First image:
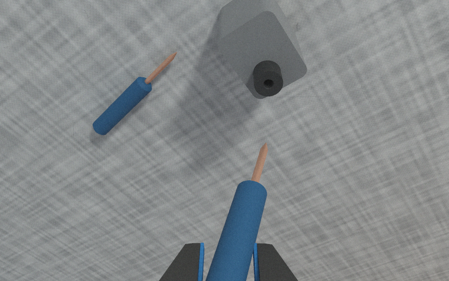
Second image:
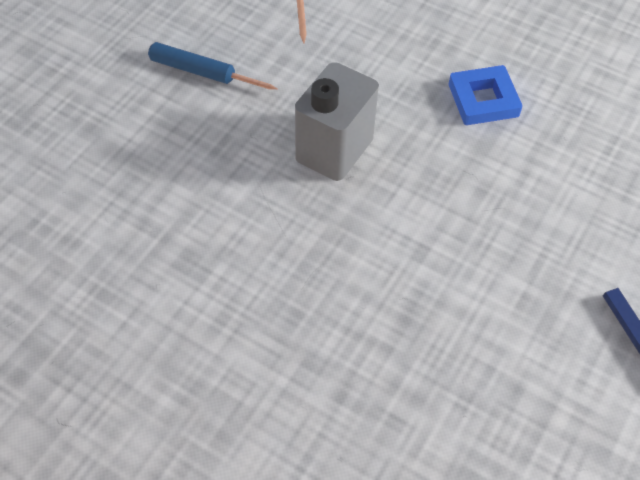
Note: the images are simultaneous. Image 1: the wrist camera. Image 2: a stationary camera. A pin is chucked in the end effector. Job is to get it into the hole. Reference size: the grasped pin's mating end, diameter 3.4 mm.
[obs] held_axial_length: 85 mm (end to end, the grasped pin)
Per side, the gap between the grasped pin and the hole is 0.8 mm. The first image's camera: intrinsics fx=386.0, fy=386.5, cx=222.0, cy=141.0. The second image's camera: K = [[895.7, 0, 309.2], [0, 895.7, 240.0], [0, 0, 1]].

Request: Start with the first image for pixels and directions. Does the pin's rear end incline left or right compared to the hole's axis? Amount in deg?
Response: 14° left

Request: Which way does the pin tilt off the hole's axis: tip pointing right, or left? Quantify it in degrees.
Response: 14° right

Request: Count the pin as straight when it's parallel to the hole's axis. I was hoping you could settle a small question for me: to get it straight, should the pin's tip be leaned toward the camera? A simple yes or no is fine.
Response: Yes

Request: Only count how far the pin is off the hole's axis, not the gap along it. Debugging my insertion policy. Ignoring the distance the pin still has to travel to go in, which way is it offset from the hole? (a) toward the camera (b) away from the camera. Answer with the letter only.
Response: b

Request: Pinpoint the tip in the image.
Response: (266, 143)

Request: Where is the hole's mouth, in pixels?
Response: (268, 84)

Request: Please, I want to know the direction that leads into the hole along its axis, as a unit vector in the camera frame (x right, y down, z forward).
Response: [0.01, -0.62, 0.78]

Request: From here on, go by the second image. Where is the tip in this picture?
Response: (303, 43)

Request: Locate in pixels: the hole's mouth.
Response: (325, 88)

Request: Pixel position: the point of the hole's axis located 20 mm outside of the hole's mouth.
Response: (325, 61)

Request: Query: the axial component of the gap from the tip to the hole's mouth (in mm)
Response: 33.8

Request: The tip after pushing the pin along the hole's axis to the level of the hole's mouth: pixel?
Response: (303, 90)

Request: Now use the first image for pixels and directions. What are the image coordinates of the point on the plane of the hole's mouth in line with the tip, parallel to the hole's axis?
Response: (261, 102)
